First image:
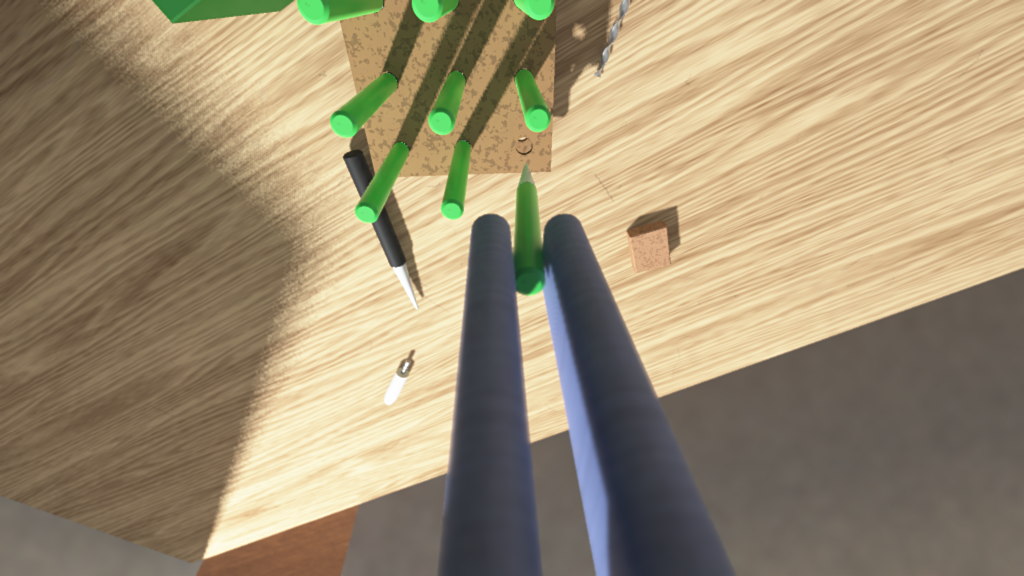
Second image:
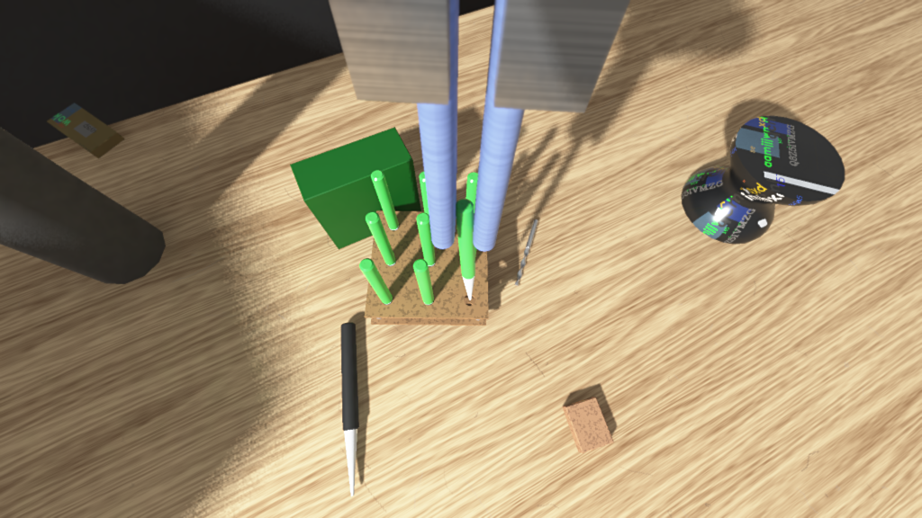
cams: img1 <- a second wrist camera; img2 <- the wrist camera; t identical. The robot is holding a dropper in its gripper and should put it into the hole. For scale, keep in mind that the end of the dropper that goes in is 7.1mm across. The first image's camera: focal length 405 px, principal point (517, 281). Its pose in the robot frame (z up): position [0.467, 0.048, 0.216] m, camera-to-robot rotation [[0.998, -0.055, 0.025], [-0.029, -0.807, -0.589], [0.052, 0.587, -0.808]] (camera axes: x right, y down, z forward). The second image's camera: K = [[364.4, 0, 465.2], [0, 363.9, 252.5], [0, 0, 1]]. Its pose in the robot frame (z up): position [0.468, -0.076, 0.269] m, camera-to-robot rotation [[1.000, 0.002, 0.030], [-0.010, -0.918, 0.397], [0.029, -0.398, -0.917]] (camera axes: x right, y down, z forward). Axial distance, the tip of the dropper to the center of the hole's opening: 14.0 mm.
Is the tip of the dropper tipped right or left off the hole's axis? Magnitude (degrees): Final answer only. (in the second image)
right, 4 degrees
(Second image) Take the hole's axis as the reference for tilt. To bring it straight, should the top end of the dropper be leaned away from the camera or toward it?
Lean it 5 degrees toward the camera.
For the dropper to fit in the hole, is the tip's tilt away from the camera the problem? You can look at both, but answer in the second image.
No
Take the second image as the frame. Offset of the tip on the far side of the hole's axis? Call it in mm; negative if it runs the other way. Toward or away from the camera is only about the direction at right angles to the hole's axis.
-3.4
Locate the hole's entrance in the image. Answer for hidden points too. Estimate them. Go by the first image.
(524, 146)
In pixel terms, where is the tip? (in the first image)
(526, 165)
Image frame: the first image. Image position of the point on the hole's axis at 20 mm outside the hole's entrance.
(527, 162)
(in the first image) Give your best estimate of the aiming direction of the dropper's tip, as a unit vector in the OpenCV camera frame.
[0.01, -0.51, 0.86]
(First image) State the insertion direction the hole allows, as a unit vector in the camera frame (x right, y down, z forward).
[-0.05, -0.59, 0.81]
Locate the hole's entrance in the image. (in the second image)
(469, 299)
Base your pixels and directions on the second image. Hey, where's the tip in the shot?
(470, 298)
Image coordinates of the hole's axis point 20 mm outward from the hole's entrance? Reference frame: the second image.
(470, 290)
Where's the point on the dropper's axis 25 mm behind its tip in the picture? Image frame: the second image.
(469, 282)
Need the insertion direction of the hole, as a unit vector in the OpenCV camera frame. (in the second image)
[-0.03, 0.40, 0.92]
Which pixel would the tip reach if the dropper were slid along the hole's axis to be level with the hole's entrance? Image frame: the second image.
(469, 304)
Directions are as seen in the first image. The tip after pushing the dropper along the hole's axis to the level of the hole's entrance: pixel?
(523, 153)
